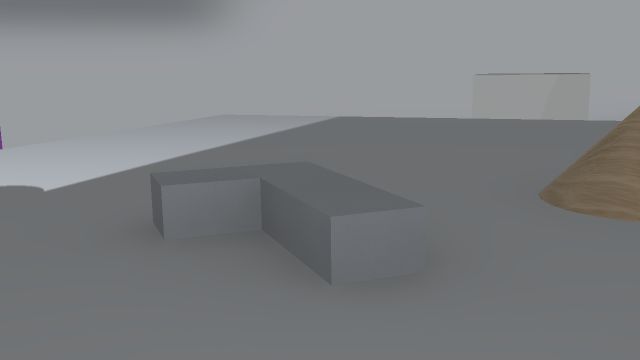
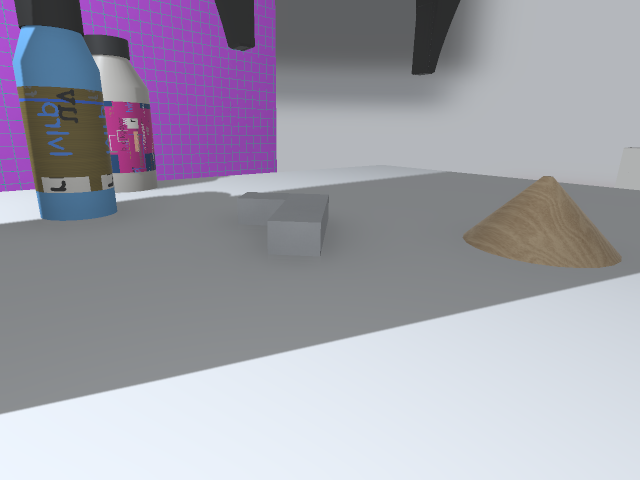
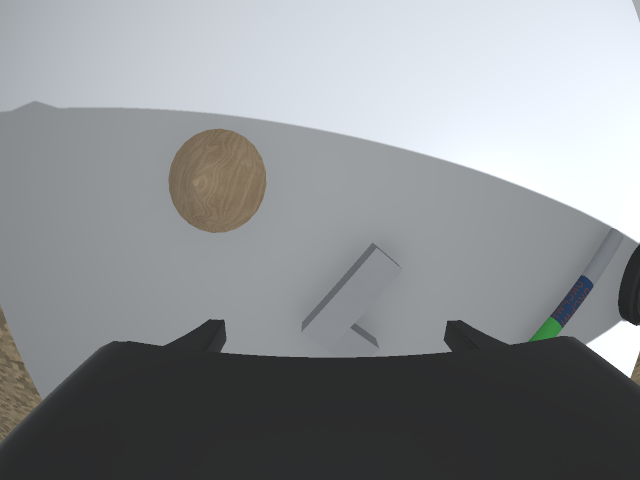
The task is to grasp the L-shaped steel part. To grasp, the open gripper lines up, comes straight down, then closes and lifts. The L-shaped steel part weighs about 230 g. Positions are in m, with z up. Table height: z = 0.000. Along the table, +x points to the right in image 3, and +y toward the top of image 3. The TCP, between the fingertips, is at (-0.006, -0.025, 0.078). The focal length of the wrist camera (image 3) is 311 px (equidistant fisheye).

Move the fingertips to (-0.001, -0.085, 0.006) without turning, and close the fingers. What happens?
It slips out as the fingers close.
